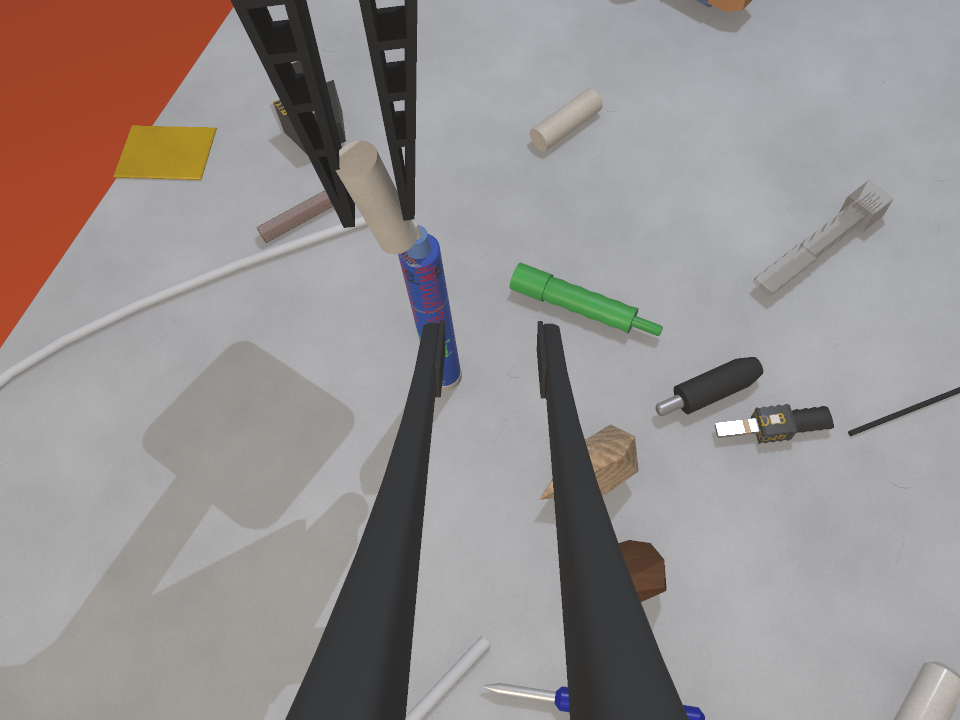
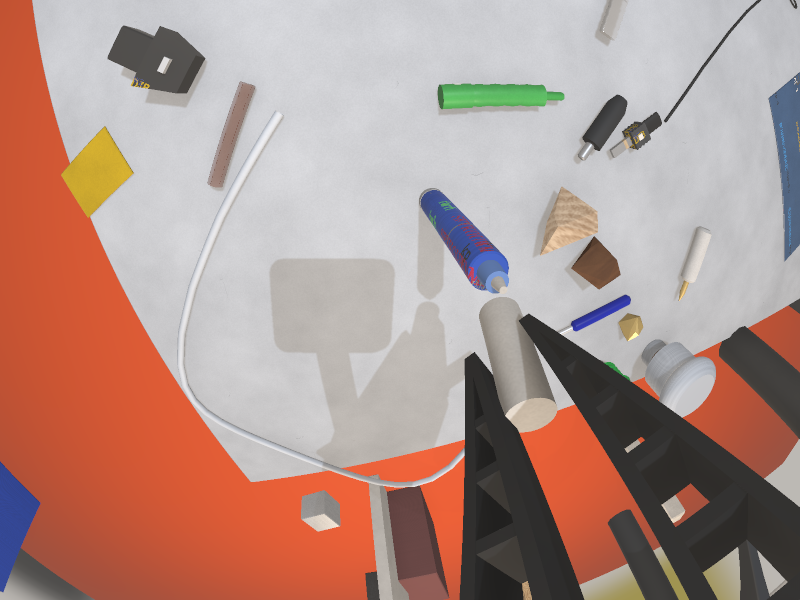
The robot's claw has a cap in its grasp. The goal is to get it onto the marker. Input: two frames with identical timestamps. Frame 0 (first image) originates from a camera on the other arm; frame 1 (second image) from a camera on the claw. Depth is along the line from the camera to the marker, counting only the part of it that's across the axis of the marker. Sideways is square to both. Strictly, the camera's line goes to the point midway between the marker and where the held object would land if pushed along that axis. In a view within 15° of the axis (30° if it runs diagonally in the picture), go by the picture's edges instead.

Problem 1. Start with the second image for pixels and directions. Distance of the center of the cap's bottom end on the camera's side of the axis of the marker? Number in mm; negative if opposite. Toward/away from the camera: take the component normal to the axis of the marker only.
-5.2
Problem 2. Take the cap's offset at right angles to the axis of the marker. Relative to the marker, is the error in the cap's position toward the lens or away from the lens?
Away from the lens
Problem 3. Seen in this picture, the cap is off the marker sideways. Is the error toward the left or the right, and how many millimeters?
Toward the left, 4.9 mm
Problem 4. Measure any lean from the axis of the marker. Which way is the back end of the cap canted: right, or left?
It's canted left.
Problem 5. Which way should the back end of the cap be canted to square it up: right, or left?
It should be canted right.
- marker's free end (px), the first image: (413, 224)
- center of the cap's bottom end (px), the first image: (398, 237)
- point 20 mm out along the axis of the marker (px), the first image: (404, 182)
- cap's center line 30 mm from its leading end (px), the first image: (365, 176)
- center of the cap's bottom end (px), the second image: (499, 313)
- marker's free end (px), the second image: (503, 290)
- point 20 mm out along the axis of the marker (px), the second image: (531, 327)
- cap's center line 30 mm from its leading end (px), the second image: (523, 390)
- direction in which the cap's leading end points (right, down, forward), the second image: [0.01, -0.57, 0.82]
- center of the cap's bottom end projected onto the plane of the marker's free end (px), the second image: (498, 311)
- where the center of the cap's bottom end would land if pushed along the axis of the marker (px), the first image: (398, 239)
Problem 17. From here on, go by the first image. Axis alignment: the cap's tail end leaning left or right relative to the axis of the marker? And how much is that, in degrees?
left, 9.5°
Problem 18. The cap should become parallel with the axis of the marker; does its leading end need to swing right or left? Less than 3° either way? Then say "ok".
left
